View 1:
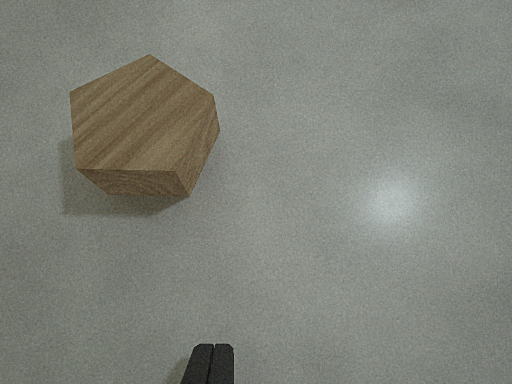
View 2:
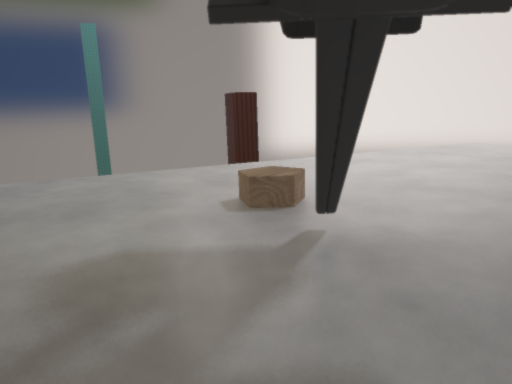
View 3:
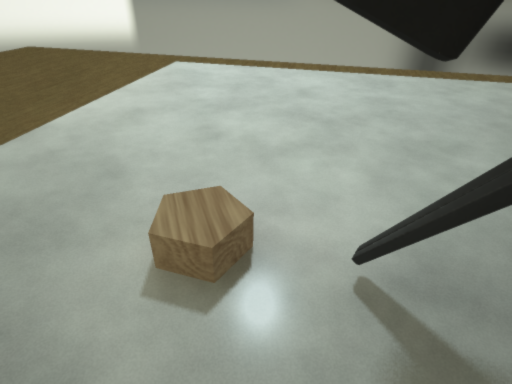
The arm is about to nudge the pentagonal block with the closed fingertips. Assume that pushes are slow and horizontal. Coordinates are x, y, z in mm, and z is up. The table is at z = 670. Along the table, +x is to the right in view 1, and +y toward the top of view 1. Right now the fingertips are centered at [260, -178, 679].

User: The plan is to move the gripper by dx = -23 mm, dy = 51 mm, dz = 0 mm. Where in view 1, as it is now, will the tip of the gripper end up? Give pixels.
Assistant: [152, 172]

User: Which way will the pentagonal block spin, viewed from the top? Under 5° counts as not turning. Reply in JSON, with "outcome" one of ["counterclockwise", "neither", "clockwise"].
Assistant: {"outcome": "neither"}

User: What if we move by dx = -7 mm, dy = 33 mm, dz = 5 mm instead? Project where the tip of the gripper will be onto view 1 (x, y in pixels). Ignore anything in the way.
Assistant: [194, 220]

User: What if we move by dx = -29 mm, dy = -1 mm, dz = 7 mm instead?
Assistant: [89, 359]
